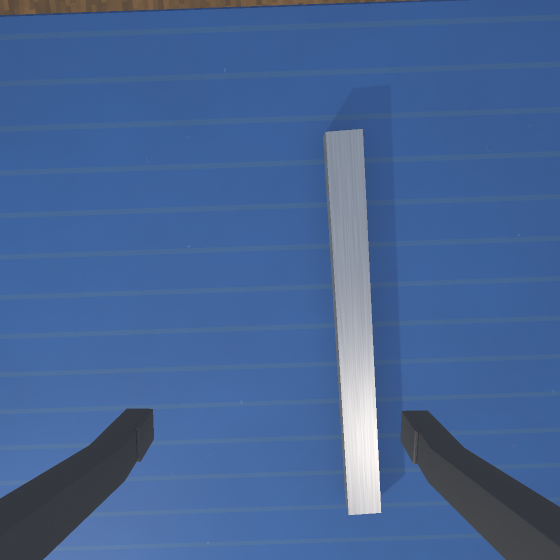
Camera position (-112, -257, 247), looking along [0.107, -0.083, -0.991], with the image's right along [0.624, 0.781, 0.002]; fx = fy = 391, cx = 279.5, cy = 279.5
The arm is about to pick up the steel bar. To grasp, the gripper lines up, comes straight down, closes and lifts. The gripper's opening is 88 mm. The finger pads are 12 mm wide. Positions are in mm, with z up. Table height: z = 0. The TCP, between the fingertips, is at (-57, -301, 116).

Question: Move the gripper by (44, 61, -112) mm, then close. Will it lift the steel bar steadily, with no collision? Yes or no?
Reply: Yes

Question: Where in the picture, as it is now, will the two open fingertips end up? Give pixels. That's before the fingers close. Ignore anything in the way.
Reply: (326, 330) and (464, 331)

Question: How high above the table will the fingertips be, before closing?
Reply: 4 mm

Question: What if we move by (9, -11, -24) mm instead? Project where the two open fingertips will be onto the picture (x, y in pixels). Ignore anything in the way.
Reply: (167, 427) and (376, 428)

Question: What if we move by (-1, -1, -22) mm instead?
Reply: (167, 395) and (381, 396)

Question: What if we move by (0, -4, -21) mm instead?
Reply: (163, 403) and (377, 404)

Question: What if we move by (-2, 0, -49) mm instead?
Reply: (182, 369) and (366, 370)

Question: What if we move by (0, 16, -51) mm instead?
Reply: (212, 351) and (395, 352)

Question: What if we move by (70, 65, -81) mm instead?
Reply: (367, 375) and (522, 376)

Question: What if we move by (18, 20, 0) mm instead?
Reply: (229, 427) and (475, 429)

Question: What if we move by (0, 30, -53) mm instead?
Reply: (234, 333) and (416, 334)
